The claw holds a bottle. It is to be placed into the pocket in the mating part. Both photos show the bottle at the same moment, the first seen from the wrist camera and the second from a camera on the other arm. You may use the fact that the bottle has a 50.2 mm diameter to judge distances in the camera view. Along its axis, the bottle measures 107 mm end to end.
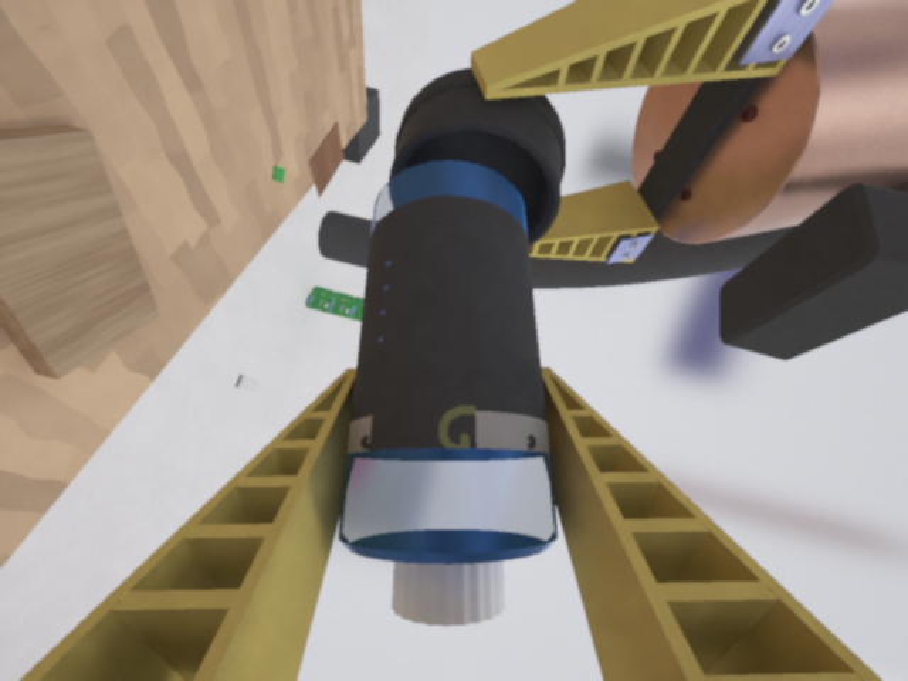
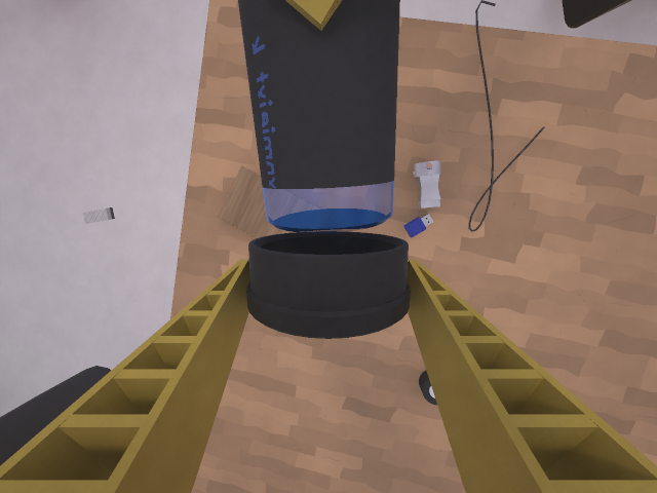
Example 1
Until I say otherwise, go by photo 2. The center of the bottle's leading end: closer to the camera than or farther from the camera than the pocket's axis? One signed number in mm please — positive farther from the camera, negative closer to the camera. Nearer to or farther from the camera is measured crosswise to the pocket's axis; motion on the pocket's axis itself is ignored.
6.9
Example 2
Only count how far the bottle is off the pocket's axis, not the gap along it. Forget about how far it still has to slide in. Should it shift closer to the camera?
Yes
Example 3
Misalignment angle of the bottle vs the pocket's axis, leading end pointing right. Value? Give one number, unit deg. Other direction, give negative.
2.8
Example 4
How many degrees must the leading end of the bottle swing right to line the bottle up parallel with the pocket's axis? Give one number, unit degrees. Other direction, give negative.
-2.8
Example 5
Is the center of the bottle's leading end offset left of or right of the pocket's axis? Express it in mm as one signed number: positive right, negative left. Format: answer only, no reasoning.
0.5
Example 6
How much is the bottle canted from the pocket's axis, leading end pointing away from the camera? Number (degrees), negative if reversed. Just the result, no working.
8.3
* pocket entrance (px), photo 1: [472, 206]
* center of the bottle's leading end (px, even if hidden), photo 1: [449, 219]
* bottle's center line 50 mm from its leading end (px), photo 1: [449, 359]
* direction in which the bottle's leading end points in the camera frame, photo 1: [0.00, -0.93, 0.38]
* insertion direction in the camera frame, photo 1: [0.14, -0.90, 0.42]
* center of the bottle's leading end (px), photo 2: [329, 218]
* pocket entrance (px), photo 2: [328, 239]
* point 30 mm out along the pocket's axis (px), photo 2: [328, 158]
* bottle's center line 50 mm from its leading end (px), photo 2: [322, 75]
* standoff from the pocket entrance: 7.9 mm
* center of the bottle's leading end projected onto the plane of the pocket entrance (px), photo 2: [329, 237]
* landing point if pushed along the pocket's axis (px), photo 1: [452, 202]
